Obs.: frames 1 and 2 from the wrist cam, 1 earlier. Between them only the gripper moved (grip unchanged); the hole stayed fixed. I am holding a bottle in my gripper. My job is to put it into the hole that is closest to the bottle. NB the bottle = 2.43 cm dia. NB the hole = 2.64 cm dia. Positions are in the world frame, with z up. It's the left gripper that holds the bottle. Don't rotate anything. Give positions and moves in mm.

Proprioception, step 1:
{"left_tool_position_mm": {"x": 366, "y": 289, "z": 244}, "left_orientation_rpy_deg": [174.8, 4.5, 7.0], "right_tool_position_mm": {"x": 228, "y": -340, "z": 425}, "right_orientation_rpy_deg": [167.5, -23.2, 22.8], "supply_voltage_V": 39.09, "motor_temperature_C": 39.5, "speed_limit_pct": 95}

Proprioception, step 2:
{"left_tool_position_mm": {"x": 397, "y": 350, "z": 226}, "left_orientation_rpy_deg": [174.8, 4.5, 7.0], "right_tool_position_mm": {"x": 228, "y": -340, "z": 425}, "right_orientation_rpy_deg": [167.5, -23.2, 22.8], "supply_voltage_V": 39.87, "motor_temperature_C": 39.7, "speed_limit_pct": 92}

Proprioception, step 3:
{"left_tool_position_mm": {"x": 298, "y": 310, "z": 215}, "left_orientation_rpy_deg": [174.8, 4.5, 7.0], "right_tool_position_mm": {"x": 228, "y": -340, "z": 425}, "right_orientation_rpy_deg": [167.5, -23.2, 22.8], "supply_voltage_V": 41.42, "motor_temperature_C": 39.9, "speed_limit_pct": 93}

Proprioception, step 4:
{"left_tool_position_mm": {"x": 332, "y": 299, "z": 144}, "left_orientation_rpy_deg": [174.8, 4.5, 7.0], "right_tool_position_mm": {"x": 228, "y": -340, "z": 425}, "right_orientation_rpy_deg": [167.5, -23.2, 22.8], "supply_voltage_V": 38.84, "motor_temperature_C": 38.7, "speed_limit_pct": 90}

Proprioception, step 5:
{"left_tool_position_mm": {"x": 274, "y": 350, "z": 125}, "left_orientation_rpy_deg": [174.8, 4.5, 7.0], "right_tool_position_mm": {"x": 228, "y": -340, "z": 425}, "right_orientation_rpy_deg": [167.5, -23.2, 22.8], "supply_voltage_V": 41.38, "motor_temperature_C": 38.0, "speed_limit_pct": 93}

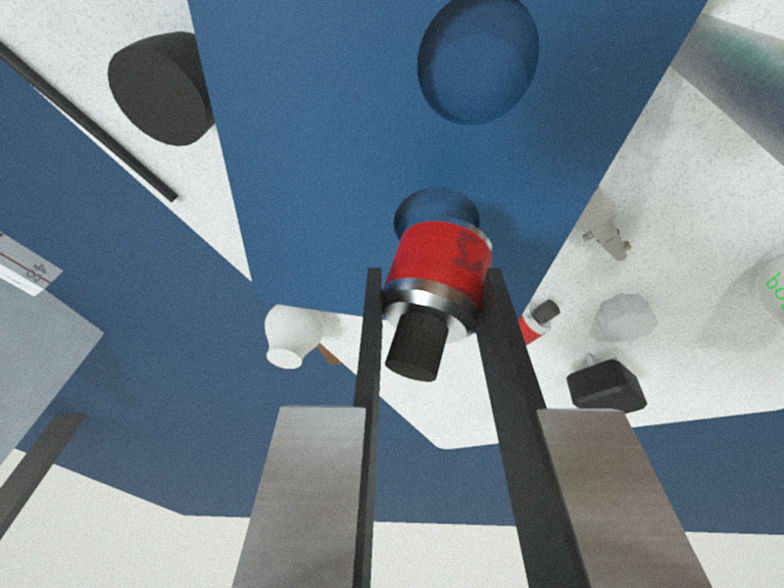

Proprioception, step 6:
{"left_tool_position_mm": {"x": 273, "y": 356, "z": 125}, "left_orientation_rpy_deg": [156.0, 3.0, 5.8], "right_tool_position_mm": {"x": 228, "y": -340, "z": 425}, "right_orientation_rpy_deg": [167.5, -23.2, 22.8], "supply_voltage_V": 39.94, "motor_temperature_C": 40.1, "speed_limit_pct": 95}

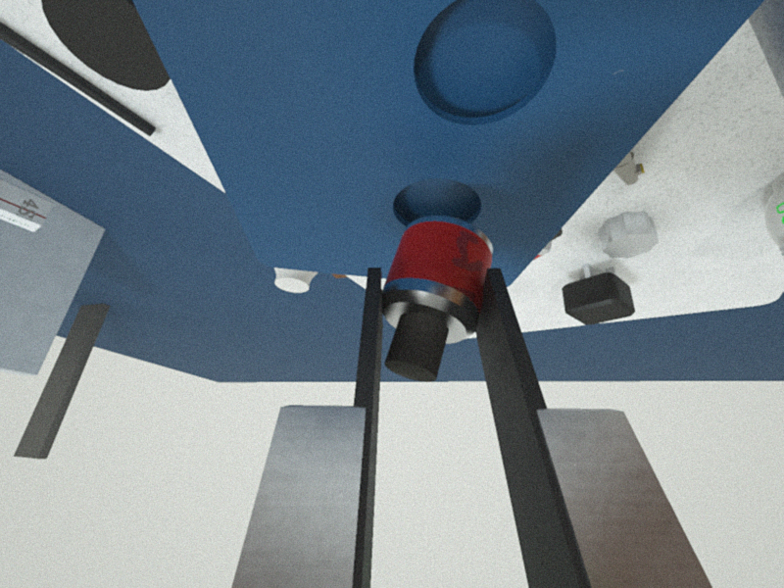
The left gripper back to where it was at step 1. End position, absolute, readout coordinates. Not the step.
{"x": 366, "y": 289, "z": 244}
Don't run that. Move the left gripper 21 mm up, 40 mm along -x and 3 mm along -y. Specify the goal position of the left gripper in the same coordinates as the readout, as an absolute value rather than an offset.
{"x": 233, "y": 353, "z": 146}
